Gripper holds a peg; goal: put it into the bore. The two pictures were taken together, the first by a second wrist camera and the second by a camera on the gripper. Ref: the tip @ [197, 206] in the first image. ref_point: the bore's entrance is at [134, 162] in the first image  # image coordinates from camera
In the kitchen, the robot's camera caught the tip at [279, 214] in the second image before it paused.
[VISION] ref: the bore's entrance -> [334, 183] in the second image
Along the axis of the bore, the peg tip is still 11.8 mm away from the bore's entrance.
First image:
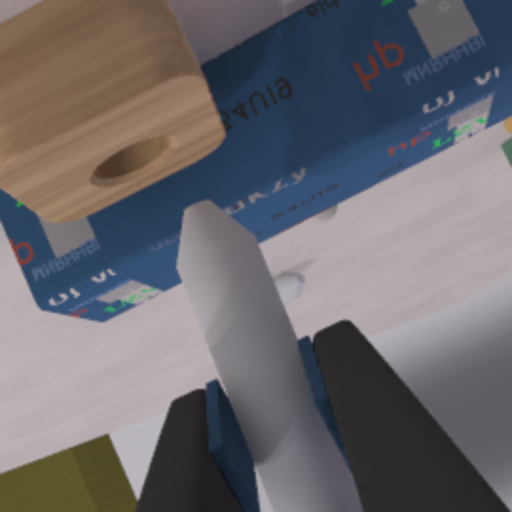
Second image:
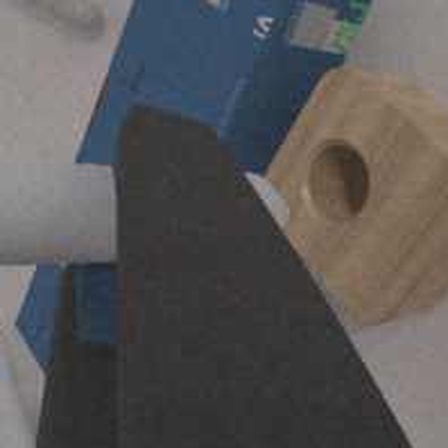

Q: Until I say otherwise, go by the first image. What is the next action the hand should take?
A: Tilt the peg's tail end 3° right, pivoting on its tip. Shift the peg 6.2 mm left and 1.2 mm to the far side. Then push it straight in.
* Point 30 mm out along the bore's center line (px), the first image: [210, 324]
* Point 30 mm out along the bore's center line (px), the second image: [219, 184]
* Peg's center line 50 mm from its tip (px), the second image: [38, 213]
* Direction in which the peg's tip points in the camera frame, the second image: [0.84, 0.02, 0.55]
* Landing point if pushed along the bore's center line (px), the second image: [320, 212]
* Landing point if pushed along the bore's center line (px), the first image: [167, 143]
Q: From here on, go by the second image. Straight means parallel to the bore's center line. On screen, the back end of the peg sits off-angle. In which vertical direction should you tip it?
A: Down
